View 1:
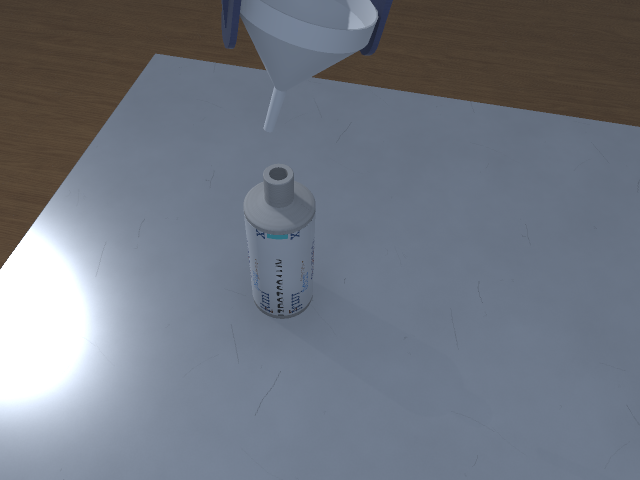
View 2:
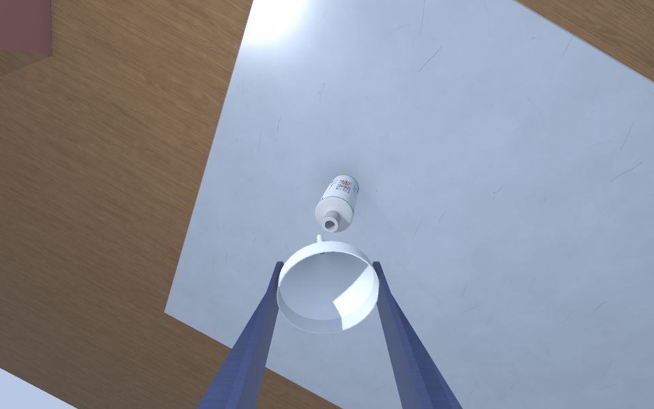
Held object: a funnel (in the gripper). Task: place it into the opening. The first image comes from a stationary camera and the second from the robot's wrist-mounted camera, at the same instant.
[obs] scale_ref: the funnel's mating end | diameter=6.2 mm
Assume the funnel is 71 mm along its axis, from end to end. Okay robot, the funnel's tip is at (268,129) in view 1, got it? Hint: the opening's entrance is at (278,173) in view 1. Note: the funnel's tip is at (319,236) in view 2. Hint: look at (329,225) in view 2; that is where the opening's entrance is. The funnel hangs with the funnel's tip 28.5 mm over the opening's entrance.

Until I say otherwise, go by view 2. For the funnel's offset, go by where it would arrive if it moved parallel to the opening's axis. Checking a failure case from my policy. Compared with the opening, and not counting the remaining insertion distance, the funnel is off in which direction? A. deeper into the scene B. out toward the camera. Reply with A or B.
B

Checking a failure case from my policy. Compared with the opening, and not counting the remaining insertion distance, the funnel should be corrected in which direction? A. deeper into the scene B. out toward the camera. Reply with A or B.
A

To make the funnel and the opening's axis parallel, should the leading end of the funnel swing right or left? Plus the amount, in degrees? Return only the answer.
15 degrees right

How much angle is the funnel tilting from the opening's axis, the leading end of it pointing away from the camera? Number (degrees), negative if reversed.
+7

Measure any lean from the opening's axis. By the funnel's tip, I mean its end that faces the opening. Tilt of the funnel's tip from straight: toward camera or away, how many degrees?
Away, 7°

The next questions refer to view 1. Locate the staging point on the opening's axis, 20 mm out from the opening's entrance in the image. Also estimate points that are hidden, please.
(277,144)

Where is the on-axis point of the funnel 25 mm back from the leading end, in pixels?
(281,85)

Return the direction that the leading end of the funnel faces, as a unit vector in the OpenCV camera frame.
[-0.30, 0.68, 0.67]

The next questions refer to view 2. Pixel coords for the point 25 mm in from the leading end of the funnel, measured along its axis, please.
(322,252)

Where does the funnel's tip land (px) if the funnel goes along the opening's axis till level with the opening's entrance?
(326,222)

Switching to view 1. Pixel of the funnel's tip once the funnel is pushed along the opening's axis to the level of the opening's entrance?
(270,171)
